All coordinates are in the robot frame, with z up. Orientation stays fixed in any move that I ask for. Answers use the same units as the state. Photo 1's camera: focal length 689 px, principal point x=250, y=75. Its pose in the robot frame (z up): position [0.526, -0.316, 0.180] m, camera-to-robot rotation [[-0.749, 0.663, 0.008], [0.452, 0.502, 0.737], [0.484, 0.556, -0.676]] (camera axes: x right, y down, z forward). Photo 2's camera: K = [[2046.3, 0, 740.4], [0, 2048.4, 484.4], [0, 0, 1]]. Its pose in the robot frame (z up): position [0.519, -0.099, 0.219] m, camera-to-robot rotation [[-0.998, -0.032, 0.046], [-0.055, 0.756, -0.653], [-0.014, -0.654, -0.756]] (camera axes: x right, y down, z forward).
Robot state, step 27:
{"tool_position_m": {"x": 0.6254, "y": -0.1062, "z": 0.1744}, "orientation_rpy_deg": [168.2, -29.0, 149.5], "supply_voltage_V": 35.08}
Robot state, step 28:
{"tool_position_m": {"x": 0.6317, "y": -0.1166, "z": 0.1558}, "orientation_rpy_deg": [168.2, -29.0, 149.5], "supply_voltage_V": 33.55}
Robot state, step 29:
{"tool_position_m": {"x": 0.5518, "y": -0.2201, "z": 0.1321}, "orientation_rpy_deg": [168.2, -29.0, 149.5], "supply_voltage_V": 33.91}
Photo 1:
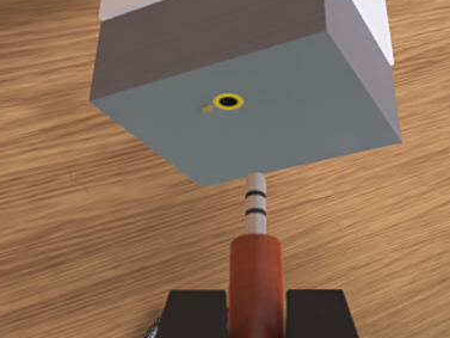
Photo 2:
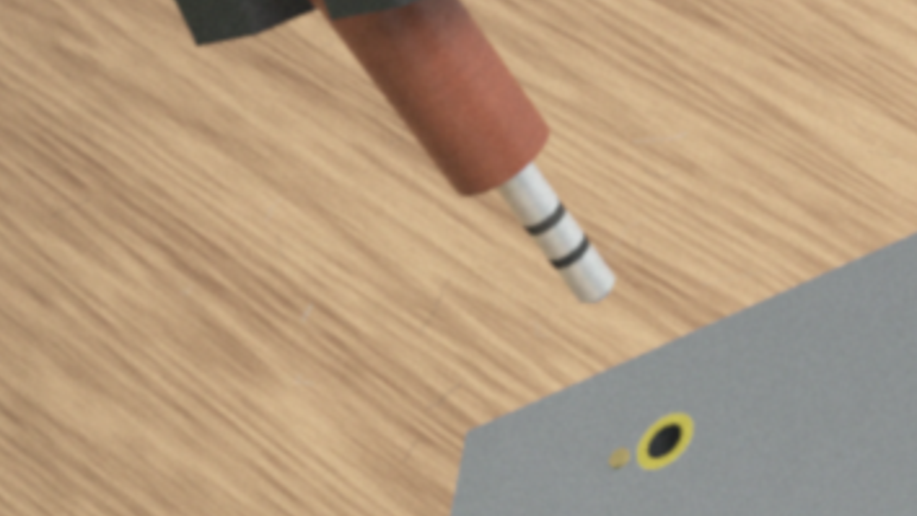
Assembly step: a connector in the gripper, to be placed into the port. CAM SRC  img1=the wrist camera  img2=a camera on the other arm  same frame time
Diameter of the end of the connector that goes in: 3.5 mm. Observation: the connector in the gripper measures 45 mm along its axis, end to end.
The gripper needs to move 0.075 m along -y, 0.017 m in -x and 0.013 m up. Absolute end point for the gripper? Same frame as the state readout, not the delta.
{"x": 0.5348, "y": -0.2951, "z": 0.1451}
